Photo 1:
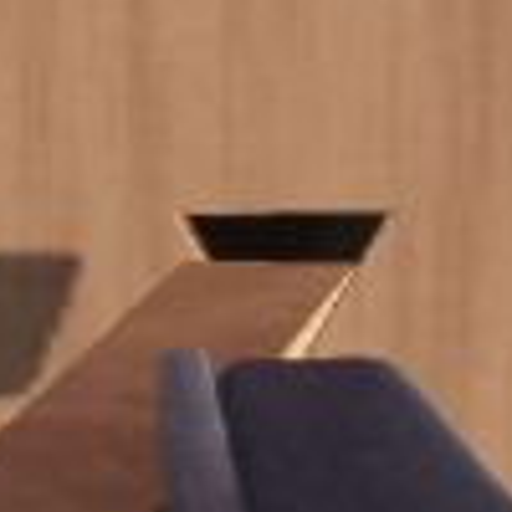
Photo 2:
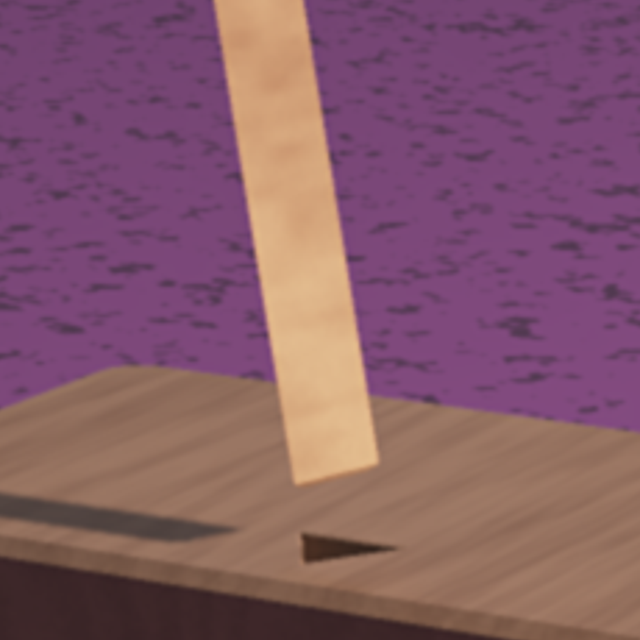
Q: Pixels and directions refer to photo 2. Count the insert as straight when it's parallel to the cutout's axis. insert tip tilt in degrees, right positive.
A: 9.9

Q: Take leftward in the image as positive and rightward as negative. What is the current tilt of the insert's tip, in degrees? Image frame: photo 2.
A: -9.9°

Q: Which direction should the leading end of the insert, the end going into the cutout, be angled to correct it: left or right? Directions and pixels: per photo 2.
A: left

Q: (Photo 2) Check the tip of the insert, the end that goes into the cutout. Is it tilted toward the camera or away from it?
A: Toward the camera

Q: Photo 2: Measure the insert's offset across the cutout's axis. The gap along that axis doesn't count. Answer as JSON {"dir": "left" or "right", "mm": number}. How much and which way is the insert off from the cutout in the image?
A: {"dir": "left", "mm": 1.1}

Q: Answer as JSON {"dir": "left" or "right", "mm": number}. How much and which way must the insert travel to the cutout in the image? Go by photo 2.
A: {"dir": "right", "mm": 1.1}

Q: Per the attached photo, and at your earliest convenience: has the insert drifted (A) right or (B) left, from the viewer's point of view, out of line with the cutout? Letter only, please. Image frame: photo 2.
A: B
